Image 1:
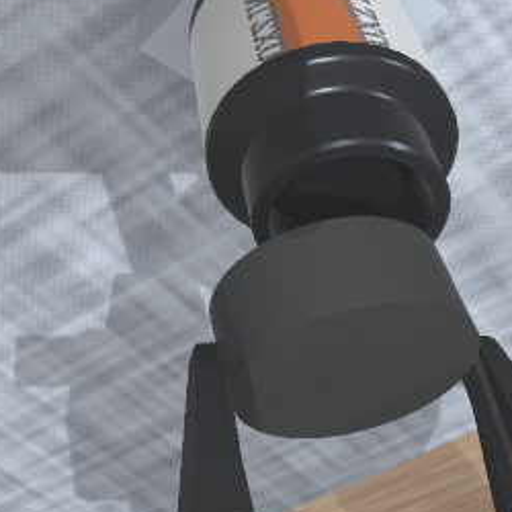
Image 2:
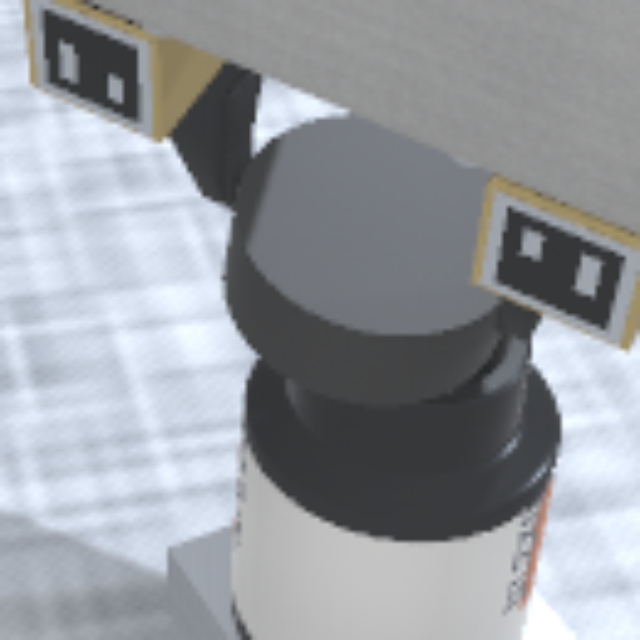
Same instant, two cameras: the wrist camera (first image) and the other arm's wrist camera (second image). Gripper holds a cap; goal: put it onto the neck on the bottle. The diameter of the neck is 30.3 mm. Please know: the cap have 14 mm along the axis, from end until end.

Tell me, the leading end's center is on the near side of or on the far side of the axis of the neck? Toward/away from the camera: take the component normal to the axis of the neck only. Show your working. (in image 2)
Image 2: leading end at (362, 291), neck at (412, 325)
Image 1: leading end at (323, 289), neck at (351, 217)
Let g be the gap along the axis, d the offset away from image 2's camera, and s the offset to the right in image 2
s ≈ -6.7 mm
In image 2 it looks 3.2 mm out along the axis: 0.76 g + 0.65 d + 0.01 s = 3.2
In image 1 it looks 8.9 mm out along the axis: 0.73 g - 0.69 d + 0.04 s = 8.9
Solving: g = 8.2 mm, d = -4.6 mm
Answer: near side

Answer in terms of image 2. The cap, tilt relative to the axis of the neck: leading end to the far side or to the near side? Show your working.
If it were straight, the cap would be seen about 50° from end-on
It's seen about 41° from end-on
Its tail end leans 50 - 41 = 9° to the near side, so its leading end points to the far side
Answer: far side

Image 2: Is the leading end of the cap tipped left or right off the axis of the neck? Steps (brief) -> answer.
Leading end at (362, 291)
10 mm back along its center line: (375, 239)
If it were straight, that would be at (369, 228)
The difference has a component of 7.8 px right
At about 8.38 px/mm, that's 7.8 / 8.38 = 0.9 mm
Its tail end leans asin(0.9 / 10) = 5° that way, so its leading end points left
Answer: left

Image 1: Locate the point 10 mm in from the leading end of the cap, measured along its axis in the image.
(346, 351)

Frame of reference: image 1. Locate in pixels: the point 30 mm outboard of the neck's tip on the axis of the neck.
(406, 392)

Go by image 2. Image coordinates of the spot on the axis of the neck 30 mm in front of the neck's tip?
(437, 134)

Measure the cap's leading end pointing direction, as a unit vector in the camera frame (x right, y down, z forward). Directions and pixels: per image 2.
[-0.07, 0.71, 0.71]

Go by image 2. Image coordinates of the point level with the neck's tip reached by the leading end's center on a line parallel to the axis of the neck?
(356, 342)

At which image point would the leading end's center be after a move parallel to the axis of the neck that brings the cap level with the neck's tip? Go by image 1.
(313, 247)

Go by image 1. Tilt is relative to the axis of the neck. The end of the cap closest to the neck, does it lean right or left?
It leans left.

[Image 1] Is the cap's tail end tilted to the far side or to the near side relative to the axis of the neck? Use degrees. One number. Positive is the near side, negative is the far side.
-10
